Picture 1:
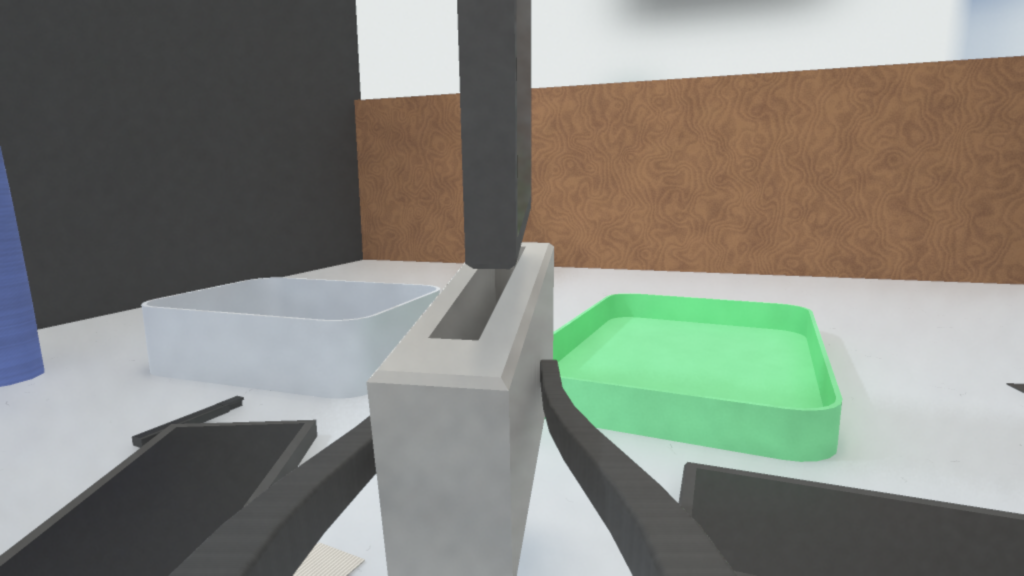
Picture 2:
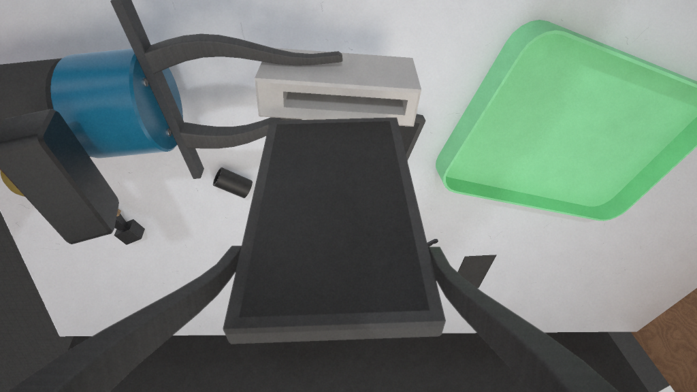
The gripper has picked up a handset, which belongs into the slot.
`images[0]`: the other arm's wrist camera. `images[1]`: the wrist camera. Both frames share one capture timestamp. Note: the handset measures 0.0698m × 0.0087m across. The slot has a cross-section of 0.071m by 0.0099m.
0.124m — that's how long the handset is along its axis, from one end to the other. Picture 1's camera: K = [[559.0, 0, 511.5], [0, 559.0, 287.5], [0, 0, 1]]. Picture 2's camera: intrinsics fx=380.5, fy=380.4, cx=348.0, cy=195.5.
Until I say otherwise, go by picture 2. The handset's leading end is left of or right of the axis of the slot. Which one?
left

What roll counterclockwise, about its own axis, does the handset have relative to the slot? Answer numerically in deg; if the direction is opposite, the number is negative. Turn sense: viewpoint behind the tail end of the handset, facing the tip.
+5

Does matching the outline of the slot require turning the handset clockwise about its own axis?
yes

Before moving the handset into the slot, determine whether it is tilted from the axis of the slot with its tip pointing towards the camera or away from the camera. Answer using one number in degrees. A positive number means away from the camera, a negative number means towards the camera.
0

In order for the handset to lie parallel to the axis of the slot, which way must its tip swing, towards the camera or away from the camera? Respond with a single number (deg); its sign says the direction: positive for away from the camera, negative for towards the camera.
0

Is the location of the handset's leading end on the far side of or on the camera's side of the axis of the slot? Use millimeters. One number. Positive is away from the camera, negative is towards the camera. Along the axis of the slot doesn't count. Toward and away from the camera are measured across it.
+6

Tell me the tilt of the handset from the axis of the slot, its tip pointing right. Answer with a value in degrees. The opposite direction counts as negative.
-3

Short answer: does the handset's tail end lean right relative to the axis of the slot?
yes

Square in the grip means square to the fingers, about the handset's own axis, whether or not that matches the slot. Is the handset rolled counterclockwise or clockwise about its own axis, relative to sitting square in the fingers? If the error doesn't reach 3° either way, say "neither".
neither

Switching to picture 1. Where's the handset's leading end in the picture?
[506, 233]

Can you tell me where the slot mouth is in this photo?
[488, 281]

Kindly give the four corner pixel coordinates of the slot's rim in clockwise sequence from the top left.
[494, 245], [525, 246], [478, 340], [427, 338]

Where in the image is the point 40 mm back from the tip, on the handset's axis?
[504, 46]

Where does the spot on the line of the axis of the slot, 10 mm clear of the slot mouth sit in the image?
[487, 242]

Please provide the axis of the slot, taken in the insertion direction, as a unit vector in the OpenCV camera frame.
[0.02, 0.95, 0.32]

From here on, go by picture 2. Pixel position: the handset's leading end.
[333, 124]

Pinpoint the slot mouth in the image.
[345, 103]

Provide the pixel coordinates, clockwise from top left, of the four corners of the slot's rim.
[282, 91], [407, 100], [405, 115], [283, 107]

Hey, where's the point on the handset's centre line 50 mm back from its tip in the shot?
[334, 183]

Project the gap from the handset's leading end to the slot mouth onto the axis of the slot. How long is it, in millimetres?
14 mm

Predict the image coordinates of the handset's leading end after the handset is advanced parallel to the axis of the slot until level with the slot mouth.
[334, 112]

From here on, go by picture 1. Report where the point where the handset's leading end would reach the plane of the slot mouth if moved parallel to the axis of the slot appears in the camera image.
[507, 290]

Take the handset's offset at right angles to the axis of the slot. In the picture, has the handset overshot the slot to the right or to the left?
It has overshot to the right.

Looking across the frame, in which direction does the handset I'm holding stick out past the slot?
To the right.
